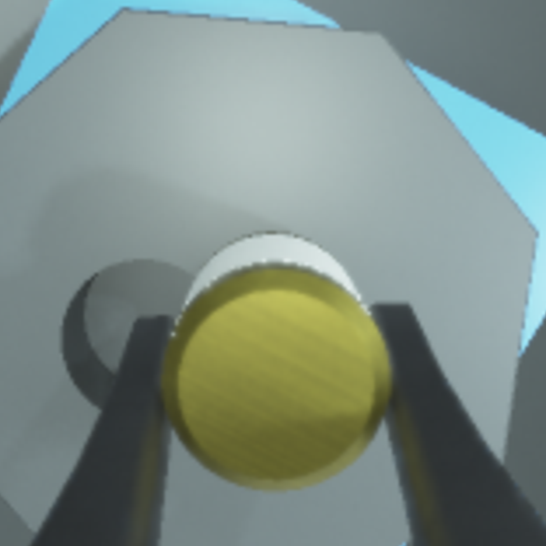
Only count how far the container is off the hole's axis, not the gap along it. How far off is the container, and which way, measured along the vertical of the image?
6 mm toward the top
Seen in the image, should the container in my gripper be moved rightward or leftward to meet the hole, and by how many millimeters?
Leftward, 20 mm
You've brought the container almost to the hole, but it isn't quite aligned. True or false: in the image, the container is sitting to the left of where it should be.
False
